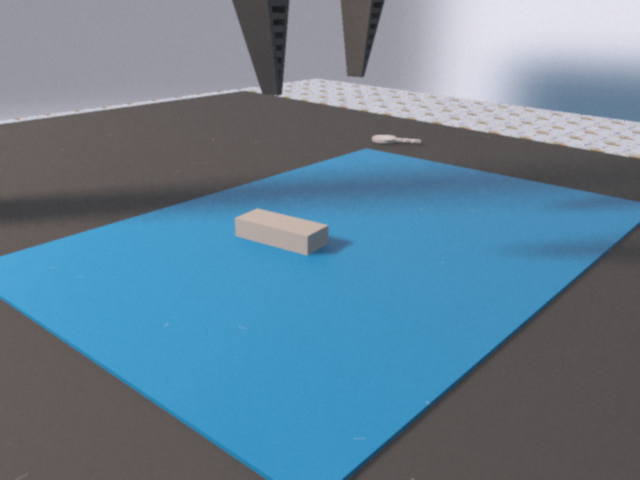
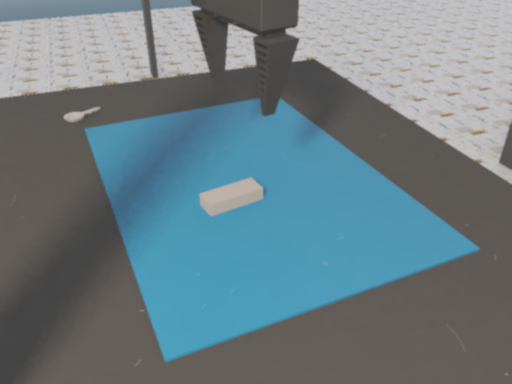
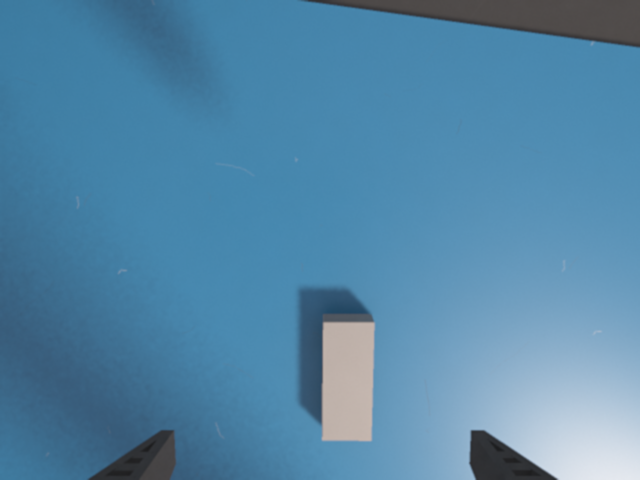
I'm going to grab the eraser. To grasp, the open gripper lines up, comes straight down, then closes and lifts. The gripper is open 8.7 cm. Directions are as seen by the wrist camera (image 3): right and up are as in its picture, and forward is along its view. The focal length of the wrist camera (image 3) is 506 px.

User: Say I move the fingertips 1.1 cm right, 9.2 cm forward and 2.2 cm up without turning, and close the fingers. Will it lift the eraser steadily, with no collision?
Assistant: Yes
